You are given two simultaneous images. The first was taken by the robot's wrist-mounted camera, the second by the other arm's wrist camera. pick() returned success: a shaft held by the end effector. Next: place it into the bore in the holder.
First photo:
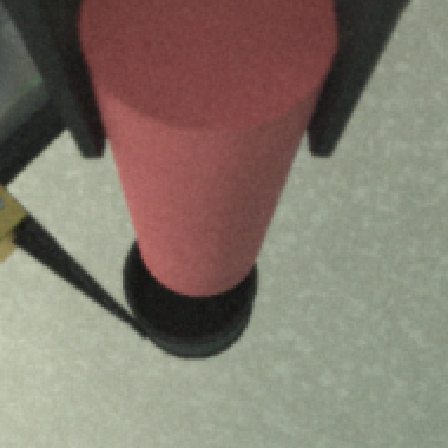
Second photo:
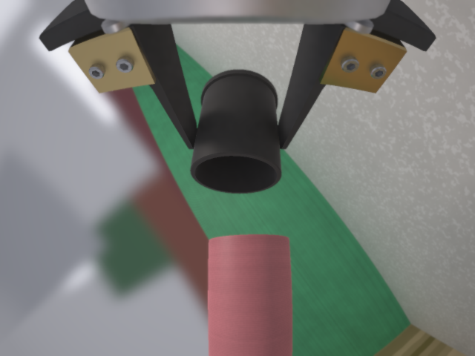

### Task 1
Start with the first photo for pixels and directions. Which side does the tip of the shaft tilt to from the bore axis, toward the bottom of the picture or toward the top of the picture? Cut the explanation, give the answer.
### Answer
down

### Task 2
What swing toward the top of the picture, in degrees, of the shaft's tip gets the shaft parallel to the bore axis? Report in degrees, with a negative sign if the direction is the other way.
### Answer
+2

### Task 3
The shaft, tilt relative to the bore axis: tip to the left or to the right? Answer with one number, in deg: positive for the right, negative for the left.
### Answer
-1

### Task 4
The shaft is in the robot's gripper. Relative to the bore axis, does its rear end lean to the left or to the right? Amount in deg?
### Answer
right, 1°

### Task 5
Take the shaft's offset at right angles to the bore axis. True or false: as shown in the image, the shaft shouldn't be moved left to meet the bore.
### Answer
False

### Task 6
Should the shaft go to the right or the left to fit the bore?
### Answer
It should go to the left.

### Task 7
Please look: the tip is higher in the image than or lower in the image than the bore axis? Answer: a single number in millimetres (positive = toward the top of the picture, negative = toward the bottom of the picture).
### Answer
+5.3
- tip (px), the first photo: (200, 236)
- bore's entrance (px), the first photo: (190, 277)
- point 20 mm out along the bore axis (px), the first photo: (187, 263)
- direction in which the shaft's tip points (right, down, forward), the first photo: [-0.03, 0.24, 0.97]
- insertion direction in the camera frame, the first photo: [-0.01, 0.20, 0.98]
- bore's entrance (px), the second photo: (235, 177)
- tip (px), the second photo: (248, 241)
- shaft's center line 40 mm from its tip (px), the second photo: (250, 346)
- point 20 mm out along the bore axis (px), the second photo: (233, 224)
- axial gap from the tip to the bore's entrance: 26.5 mm
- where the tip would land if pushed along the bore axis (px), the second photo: (250, 176)
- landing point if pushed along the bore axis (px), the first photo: (201, 258)

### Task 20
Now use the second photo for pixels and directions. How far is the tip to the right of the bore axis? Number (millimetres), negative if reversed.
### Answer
+6.0

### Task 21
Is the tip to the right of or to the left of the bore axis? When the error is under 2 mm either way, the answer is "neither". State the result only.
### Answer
right
